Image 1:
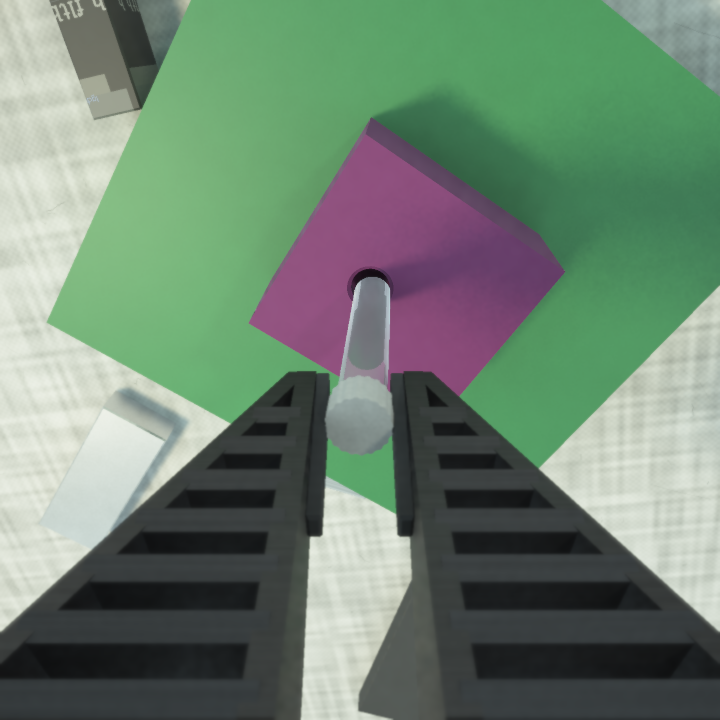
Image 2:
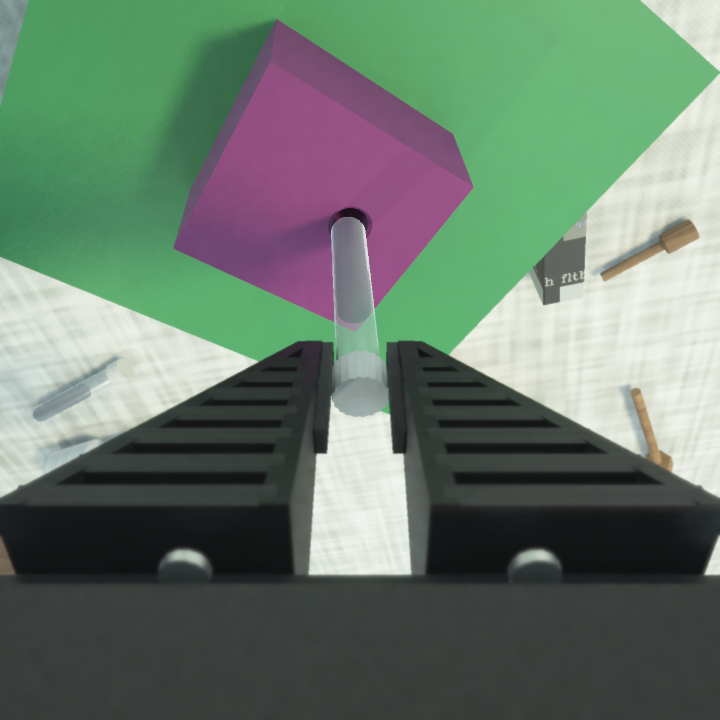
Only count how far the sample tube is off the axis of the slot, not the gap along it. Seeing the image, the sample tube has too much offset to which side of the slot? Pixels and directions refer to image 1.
The right
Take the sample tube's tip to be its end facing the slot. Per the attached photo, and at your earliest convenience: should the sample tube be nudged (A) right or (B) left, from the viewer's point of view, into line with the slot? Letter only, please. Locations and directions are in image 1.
B
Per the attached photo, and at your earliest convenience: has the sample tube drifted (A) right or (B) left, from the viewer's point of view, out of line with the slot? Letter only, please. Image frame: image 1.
A
